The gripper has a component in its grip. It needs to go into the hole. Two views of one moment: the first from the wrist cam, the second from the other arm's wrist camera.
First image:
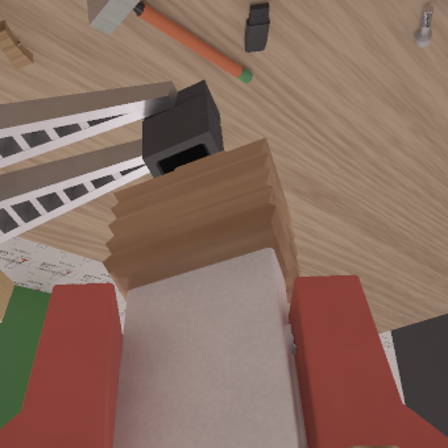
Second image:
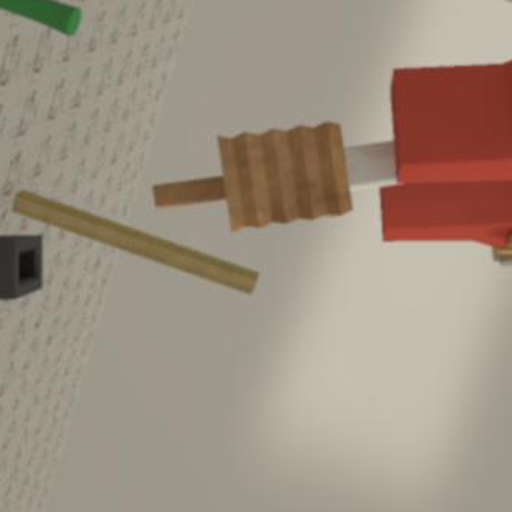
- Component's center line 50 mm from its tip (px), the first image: (205, 328)
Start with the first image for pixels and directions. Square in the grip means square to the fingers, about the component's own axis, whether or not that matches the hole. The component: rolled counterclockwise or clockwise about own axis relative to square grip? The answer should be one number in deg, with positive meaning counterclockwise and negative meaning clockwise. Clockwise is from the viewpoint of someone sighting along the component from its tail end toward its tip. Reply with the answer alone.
20
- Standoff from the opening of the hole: 0.0230 m
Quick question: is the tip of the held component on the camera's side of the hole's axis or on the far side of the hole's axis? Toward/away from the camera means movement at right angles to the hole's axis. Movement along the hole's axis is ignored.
Camera's side
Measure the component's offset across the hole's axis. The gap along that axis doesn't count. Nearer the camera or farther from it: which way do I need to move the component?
Farther from it.
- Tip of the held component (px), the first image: (203, 167)
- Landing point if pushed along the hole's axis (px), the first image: (198, 105)
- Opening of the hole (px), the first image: (184, 162)
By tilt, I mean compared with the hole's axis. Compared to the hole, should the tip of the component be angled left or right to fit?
Left.
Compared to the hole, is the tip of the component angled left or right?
Right.
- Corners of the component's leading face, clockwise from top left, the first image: (175, 168), (225, 149), (231, 167), (182, 184)
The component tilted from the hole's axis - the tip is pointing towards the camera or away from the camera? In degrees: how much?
Away, 8°
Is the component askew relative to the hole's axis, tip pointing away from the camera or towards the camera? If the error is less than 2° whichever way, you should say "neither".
Away
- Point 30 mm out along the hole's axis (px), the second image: (186, 262)
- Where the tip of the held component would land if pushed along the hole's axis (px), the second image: (42, 197)
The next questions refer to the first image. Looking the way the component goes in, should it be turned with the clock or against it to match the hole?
Against it
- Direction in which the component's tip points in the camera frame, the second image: [-0.97, 0.14, -0.19]
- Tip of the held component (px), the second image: (157, 197)
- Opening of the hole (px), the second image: (29, 265)
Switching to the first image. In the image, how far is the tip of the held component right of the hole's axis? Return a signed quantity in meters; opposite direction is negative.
0.0044
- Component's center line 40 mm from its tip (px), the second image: (343, 171)
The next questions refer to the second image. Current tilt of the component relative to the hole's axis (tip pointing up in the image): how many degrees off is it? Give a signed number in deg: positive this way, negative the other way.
-8
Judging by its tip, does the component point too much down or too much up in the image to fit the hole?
down
